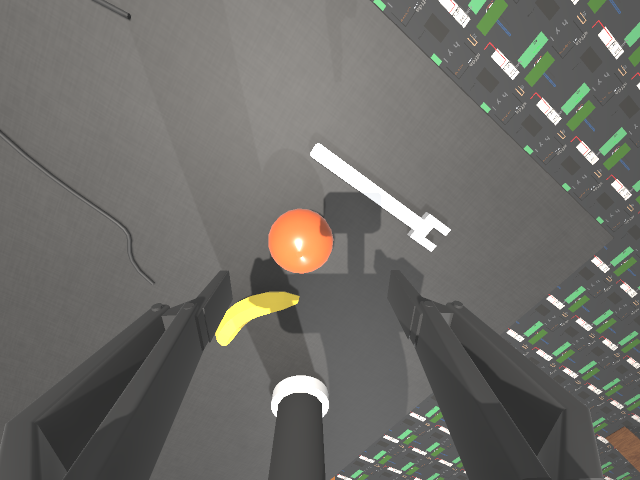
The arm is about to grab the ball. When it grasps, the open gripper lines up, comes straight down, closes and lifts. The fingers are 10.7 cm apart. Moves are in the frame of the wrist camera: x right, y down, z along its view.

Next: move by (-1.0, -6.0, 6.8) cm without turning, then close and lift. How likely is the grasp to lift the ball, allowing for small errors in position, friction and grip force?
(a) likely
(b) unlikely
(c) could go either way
b

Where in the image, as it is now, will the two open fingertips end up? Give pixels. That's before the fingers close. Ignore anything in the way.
(246, 208) and (358, 209)
